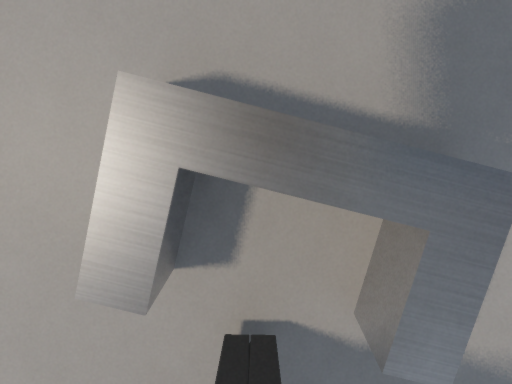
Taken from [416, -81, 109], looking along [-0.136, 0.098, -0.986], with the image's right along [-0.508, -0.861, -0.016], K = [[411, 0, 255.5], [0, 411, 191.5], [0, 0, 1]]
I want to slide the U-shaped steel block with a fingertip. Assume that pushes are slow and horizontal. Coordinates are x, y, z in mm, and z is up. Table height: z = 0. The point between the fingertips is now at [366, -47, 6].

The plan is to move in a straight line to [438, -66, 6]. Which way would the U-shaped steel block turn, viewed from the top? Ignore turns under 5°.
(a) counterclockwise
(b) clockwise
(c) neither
b
